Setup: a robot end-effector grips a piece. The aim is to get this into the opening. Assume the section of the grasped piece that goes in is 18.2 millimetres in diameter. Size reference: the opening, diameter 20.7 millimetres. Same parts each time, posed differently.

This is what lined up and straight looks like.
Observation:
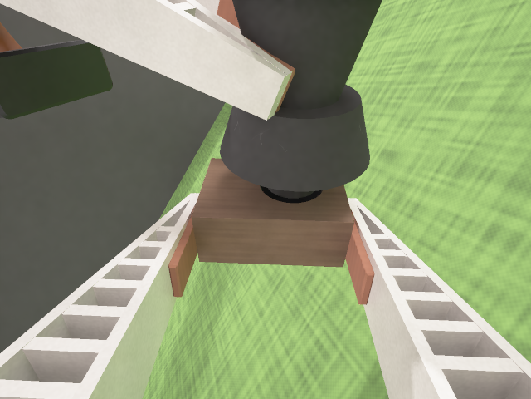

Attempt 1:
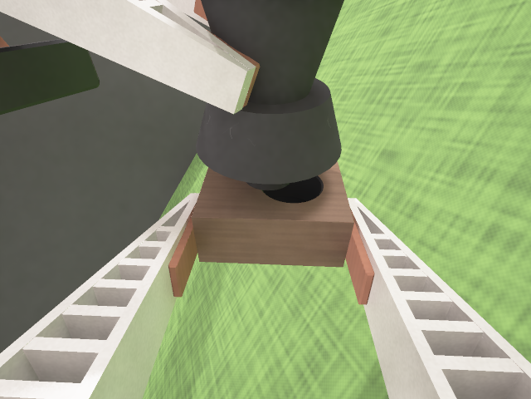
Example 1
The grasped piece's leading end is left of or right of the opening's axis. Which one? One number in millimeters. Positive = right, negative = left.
-8
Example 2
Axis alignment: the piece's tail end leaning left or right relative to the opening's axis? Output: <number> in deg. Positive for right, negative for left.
0
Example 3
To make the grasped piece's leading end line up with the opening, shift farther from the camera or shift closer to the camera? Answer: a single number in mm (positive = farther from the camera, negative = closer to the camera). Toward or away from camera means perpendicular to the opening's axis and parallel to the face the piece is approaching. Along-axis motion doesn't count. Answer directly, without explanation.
-4

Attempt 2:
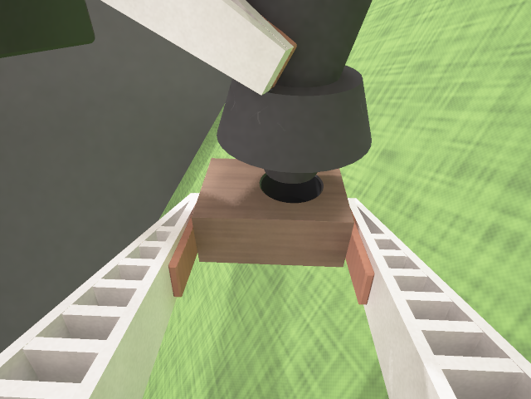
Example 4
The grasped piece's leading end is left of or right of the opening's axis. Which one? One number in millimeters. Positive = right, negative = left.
-1
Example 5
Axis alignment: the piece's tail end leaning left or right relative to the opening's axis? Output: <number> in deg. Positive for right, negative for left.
0
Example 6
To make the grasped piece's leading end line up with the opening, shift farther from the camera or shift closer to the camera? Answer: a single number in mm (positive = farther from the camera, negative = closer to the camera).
0
